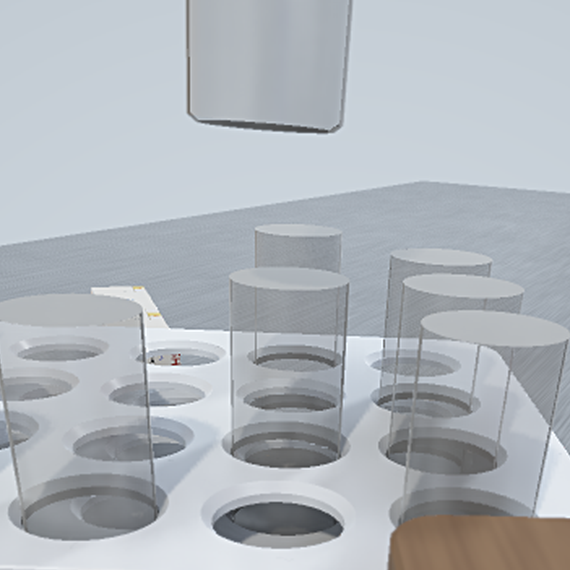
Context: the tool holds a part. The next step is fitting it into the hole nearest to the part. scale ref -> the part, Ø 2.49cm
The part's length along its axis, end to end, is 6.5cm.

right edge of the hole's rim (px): x=345, y=512
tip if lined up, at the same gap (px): x=284, y=129
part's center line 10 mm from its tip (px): x=267, y=51
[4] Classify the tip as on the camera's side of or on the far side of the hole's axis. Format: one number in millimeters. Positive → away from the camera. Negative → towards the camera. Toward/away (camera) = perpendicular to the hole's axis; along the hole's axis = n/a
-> 9
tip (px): x=265, y=126
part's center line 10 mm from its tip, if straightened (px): x=265, y=51
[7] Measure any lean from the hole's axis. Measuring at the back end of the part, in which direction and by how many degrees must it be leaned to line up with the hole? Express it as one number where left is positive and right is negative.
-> +1.9°
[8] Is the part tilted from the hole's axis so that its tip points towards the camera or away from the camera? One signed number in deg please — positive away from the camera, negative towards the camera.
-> 1.2
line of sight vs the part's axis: 87.3°
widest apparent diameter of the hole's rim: 134 px
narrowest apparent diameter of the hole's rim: 59 px
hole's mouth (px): x=278, y=511
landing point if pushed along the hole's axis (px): x=263, y=491
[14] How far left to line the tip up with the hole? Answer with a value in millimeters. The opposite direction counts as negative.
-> -3
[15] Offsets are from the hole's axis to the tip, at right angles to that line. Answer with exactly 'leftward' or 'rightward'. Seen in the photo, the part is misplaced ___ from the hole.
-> leftward
